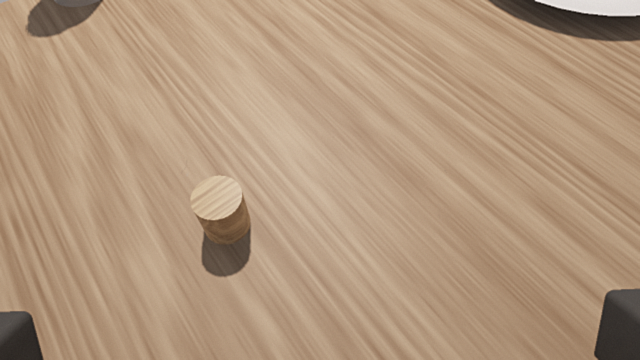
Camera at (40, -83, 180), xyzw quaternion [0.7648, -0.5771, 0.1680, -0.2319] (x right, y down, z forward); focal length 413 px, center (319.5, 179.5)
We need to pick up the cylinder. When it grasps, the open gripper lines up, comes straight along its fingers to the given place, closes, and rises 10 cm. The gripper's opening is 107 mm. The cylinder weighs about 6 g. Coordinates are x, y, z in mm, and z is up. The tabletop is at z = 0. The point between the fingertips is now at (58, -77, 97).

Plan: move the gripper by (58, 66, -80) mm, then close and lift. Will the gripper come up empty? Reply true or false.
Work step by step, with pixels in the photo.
Open fingertips: (100, 211) and (336, 203)
Their height above the table: 17 mm
Way in: clear.
The fingers overlap it by 14 mm from their tips.
Width at the pads: 21 mm
Once gripped, the pads press on it head-on.
Weight: about 6 g
Center of mass: (222, 210)
The pads can hold that.
Answer: false

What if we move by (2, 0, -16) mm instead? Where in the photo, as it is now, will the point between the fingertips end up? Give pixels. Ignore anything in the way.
(324, 341)

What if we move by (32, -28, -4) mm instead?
(478, 235)

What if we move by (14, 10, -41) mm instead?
(304, 309)

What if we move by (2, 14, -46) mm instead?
(279, 351)
